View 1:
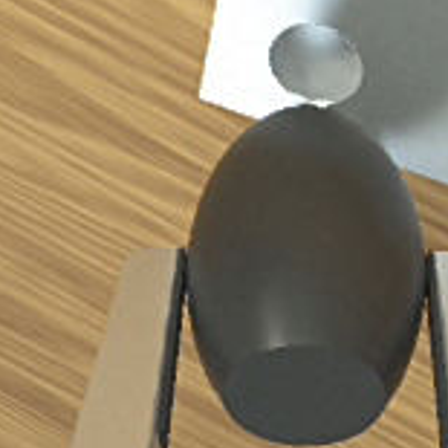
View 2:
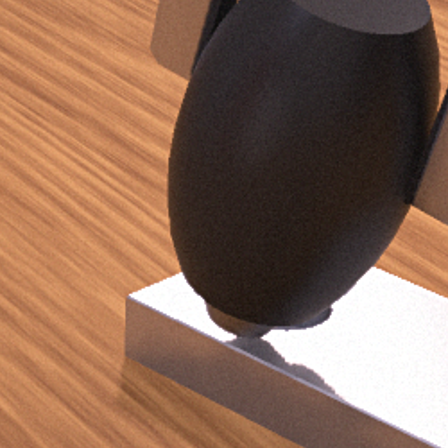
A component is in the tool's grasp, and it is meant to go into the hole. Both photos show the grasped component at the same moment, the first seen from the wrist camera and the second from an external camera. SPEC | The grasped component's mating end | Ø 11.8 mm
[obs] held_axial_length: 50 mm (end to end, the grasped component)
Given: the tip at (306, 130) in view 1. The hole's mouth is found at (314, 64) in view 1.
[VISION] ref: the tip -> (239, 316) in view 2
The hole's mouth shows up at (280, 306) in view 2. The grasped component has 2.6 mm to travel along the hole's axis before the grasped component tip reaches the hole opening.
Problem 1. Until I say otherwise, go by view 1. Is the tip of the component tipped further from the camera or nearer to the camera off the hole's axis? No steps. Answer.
Further

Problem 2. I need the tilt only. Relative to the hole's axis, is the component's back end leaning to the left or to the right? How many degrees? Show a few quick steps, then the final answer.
Tip at (306, 130)
30 mm back along its center line: (304, 276)
If it were straight, that would be at (243, 269)
The difference has a component of 58.5 px to the right
At about 7.73 px/mm, that's 58.5 / 7.73 = 7.6 mm
Its back end leans asin(7.6 / 30) = 15° that way, so its tip points to the left
Final answer: Right, 15°

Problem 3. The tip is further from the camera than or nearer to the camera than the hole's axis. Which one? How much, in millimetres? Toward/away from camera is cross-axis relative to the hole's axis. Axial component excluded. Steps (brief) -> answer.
View 1: tip at (306, 130), hole at (314, 64)
View 2: tip at (239, 316), hole at (280, 306)
Let g be the gap along the axis, d the offset away from view 1's camera, and s the offset to the right in view 1
s ≈ 2.9 mm
In view 1 it looks 9.2 mm out along the axis: 0.61 g + 0.79 d - 0.01 s = 9.2
In view 2 it looks -1.7 mm out along the axis: 0.89 g - 0.31 d - 0.34 s = -1.7
Solving: g = 2.6 mm, d = 9.7 mm
Final answer: Further, 9.7 mm
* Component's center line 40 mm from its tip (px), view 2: (329, 59)
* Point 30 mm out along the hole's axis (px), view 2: (292, 99)
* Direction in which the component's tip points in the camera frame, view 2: [-0.19, 0.82, 0.55]
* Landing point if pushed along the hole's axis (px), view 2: (238, 334)
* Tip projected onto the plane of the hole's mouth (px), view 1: (310, 120)

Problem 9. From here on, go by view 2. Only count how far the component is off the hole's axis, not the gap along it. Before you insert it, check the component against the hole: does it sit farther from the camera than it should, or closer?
Closer

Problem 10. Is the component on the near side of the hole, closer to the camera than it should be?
Yes
